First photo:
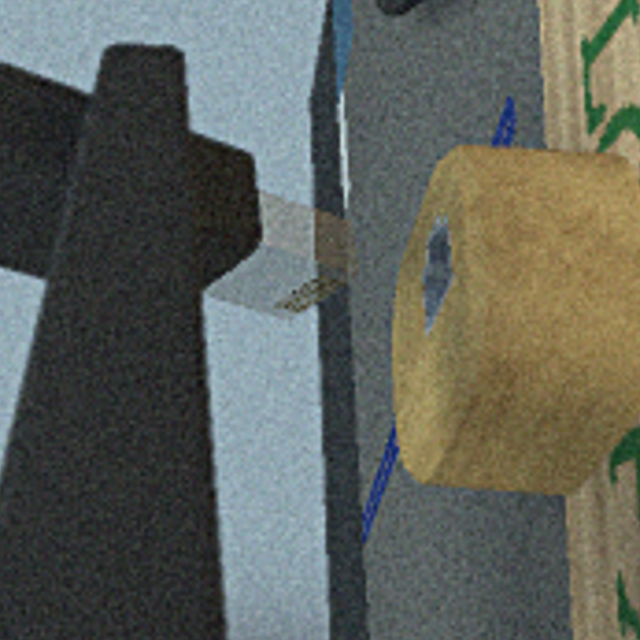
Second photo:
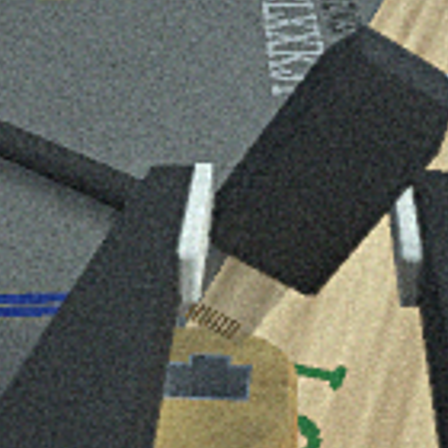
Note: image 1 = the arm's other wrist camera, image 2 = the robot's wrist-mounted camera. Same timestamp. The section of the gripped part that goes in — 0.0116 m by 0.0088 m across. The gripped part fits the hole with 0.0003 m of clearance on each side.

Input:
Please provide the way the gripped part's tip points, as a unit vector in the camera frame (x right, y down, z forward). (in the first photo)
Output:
[0.86, 0.28, 0.42]
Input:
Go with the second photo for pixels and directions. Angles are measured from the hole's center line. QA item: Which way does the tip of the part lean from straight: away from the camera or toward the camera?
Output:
The tip leans 10° away from the camera.
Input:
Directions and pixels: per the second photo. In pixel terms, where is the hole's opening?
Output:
[206, 381]
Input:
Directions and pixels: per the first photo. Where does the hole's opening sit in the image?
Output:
[437, 277]
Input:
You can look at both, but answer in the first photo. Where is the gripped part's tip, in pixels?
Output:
[321, 272]
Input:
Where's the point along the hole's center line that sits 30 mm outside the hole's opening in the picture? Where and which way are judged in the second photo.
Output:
[203, 206]
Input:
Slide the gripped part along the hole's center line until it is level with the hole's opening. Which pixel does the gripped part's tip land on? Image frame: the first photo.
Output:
[438, 280]
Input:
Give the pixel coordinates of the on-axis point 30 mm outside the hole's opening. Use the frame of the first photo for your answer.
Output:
[161, 260]
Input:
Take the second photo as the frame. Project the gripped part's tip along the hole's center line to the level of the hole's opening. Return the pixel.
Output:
[209, 384]
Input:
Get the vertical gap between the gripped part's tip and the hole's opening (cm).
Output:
1.25 cm
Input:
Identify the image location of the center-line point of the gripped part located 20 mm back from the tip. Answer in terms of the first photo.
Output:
[170, 223]
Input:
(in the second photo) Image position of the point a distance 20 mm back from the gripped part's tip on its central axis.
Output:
[282, 222]
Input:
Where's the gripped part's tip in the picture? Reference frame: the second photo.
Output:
[207, 314]
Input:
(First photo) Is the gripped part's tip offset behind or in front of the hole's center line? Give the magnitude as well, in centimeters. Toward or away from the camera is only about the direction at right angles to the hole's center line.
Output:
in front, 0.07 cm
